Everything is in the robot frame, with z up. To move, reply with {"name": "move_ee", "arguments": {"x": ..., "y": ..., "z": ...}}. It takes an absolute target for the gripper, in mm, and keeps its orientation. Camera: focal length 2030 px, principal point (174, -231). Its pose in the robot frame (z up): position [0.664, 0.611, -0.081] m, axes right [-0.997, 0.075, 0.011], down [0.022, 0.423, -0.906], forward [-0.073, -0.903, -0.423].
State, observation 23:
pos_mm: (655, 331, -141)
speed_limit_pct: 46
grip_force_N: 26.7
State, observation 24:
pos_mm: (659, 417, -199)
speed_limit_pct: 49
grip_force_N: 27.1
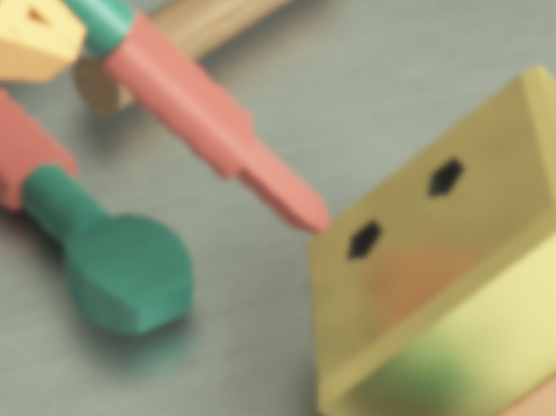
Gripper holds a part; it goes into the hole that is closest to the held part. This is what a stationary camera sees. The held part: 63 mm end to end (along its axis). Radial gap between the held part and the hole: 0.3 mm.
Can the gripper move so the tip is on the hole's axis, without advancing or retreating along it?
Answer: {"name": "move_ee", "arguments": {"x": 658, "y": 417, "z": -198}}
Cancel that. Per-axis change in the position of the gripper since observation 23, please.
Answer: (4, 86, -58)
